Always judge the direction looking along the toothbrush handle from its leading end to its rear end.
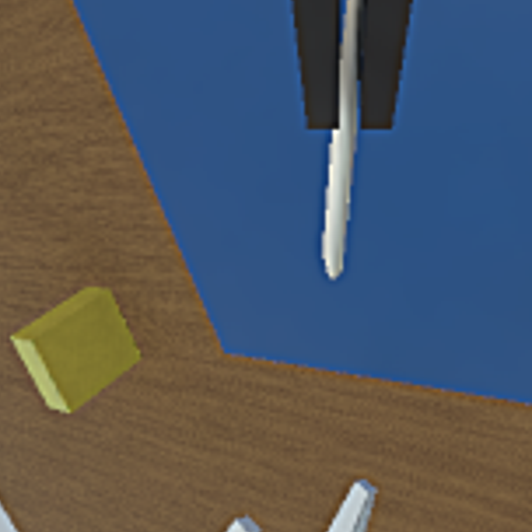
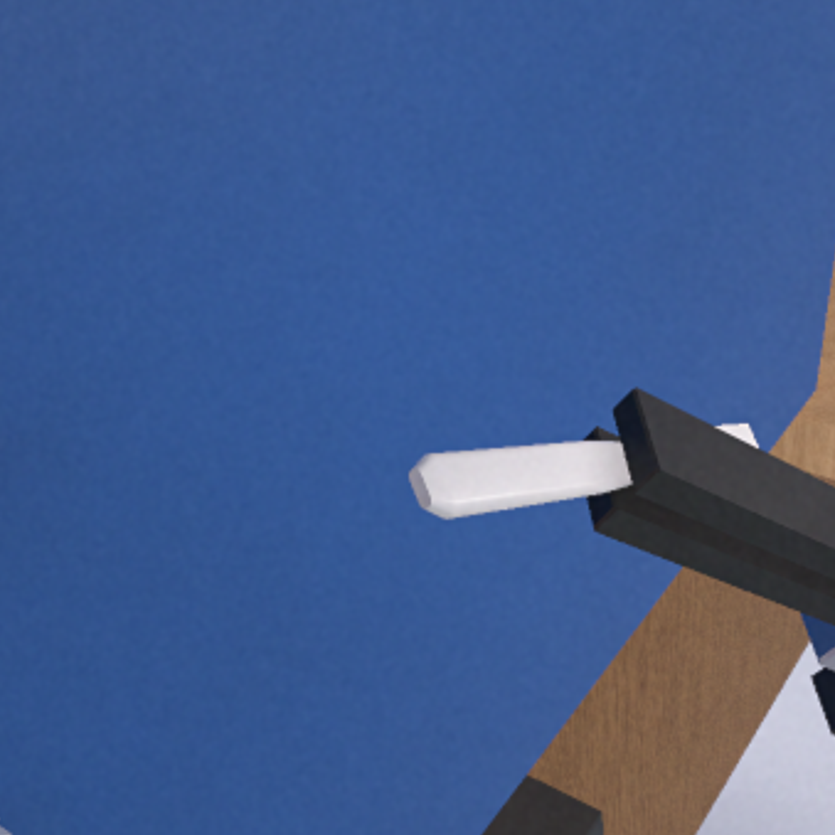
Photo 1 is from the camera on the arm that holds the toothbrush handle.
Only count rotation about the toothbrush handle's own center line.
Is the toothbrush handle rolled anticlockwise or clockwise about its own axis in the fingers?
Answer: clockwise

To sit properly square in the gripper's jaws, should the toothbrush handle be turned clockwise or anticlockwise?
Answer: anticlockwise
